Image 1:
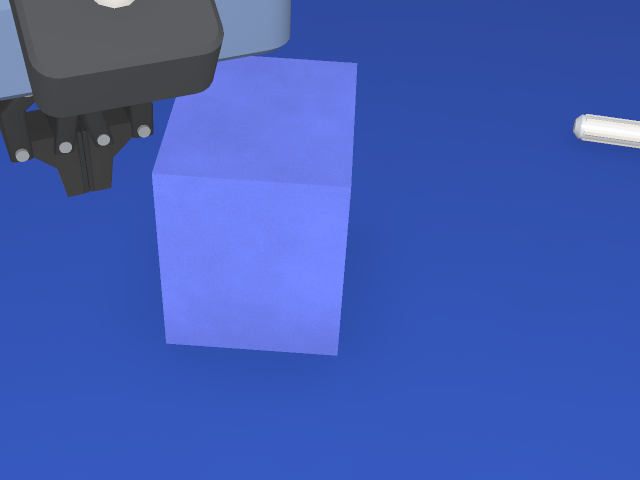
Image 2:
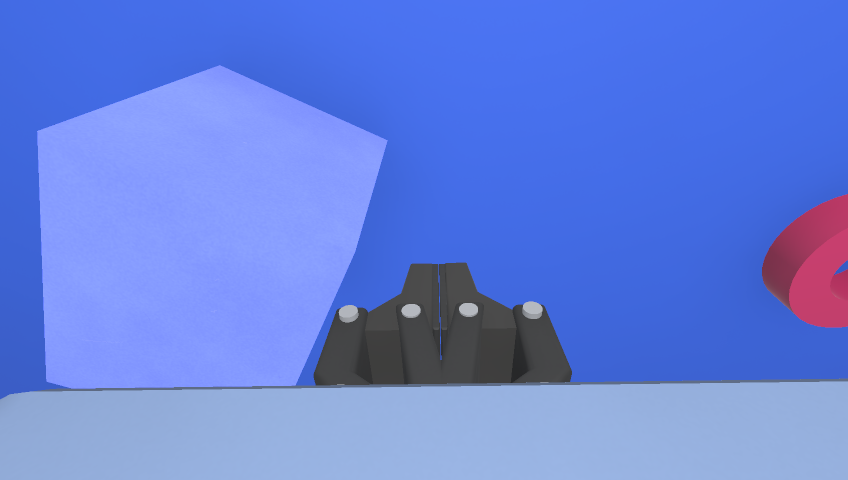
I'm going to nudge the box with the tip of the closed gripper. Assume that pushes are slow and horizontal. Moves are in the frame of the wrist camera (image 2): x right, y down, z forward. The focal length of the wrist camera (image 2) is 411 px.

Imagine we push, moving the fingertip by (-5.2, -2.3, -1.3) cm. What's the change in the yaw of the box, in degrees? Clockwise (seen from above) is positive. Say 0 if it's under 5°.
-37
